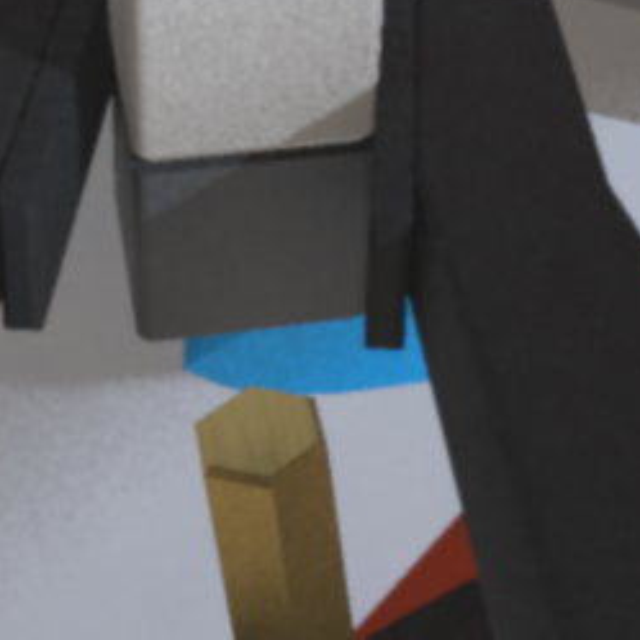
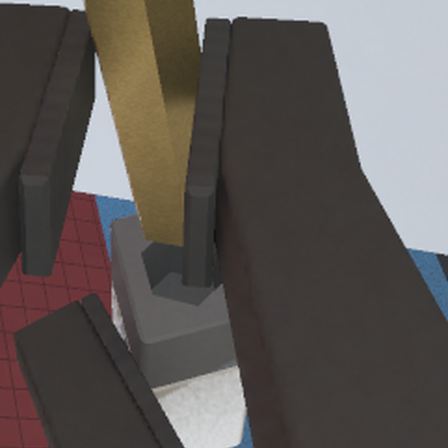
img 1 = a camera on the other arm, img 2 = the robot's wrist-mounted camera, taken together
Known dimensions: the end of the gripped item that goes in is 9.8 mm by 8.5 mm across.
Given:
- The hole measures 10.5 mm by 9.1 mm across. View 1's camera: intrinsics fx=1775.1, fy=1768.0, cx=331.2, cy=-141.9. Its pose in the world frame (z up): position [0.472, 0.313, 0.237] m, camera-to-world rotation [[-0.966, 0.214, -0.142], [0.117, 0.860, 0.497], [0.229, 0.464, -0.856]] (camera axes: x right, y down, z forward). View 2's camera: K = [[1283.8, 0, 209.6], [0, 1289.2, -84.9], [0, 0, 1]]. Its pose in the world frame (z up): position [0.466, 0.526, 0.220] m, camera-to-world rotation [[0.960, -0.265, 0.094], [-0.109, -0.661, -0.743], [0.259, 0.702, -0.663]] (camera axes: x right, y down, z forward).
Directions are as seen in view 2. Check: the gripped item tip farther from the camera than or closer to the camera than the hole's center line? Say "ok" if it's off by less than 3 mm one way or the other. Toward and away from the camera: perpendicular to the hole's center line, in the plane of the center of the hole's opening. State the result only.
ok
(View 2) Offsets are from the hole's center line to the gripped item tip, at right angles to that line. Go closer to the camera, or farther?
Farther.
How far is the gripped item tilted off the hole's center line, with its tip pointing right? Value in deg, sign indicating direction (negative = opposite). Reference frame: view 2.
7
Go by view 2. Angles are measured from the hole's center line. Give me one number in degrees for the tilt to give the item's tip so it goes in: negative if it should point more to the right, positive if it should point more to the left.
+7°
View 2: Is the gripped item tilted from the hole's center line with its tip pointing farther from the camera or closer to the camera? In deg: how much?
farther, 3°
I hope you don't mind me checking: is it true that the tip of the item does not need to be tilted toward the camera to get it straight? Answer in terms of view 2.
No
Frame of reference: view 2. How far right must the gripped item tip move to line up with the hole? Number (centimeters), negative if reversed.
0.10
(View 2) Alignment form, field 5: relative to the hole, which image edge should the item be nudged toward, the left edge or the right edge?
Right edge
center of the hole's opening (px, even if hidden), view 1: (236, 252)
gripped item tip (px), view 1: (259, 429)
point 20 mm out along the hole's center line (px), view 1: (235, 479)
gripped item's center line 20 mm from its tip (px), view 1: (292, 629)
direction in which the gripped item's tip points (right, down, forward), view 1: [-0.10, -0.88, -0.46]
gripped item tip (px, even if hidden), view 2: (179, 209)
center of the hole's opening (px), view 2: (185, 264)
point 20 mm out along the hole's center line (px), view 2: (191, 170)
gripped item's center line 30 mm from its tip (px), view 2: (146, 47)
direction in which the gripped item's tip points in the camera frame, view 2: [0.08, 0.64, 0.76]
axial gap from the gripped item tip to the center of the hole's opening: 1.46 cm
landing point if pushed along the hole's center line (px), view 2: (175, 275)
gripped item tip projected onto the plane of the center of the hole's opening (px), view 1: (261, 260)
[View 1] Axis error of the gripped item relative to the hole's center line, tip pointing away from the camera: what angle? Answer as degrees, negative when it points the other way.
-1
